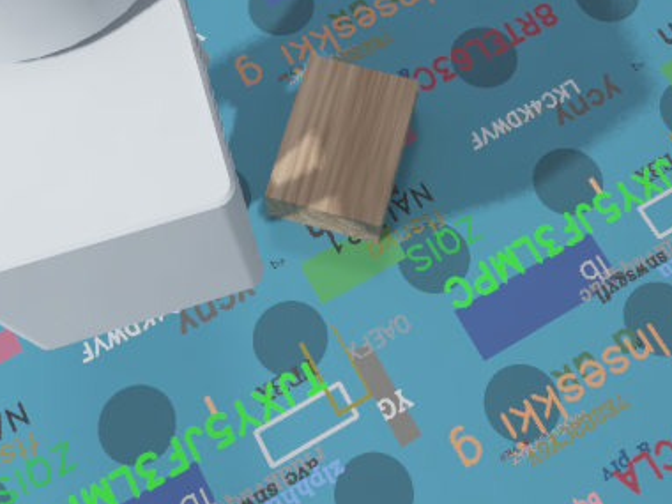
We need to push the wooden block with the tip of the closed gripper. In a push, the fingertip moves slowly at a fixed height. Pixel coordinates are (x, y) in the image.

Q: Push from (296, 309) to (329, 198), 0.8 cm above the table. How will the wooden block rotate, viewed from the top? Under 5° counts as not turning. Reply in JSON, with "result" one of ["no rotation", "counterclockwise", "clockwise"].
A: {"result": "no rotation"}
